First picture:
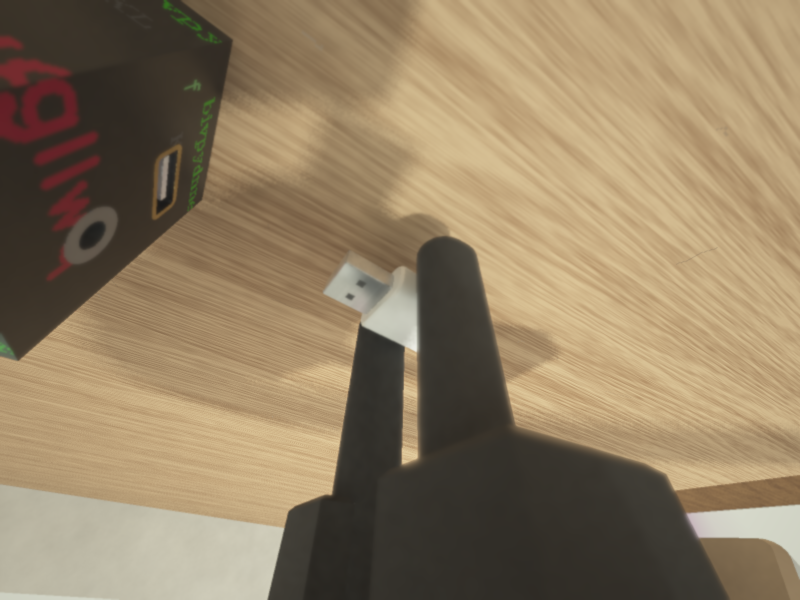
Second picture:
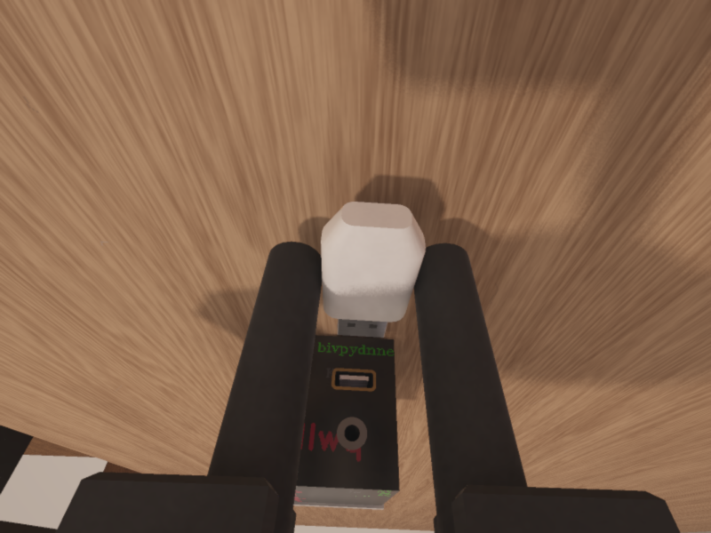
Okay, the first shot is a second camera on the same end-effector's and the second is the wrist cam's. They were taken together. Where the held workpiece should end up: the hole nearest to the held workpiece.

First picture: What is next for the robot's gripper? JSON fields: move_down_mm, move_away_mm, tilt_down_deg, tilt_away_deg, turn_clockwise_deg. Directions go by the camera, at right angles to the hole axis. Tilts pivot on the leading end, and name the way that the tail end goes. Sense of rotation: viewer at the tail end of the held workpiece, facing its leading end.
{"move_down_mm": 0.2, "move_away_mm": -0.3, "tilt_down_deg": 0, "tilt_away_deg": 0, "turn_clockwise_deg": 0}
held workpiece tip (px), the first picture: (335,271)
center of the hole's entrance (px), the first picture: (166,183)
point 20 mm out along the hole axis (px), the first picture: (273,240)
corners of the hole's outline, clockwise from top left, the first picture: (158,160), (178,148), (172,202), (155,216)
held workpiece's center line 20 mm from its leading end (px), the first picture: (406,310)
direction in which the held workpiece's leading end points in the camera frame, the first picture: [-0.82, -0.45, -0.36]
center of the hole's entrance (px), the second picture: (354,379)
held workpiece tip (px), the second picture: (360,328)
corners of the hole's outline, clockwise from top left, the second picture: (335,370), (373,372), (373,388), (334,386)
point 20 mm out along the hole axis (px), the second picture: (357,353)
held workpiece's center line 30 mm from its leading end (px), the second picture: (371,252)
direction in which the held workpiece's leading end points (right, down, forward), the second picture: [-0.06, 0.62, 0.78]
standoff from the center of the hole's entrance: 3.42 cm
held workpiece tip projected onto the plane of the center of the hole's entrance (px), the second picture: (354,378)
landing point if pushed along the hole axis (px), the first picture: (167,182)

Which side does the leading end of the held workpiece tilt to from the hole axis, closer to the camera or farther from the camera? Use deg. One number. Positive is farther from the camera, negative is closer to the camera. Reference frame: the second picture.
0

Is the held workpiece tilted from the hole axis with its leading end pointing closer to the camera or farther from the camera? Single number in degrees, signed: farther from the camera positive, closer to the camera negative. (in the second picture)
0

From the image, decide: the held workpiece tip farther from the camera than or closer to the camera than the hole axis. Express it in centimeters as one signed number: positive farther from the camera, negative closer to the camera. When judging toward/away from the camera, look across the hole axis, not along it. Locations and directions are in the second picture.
0.04
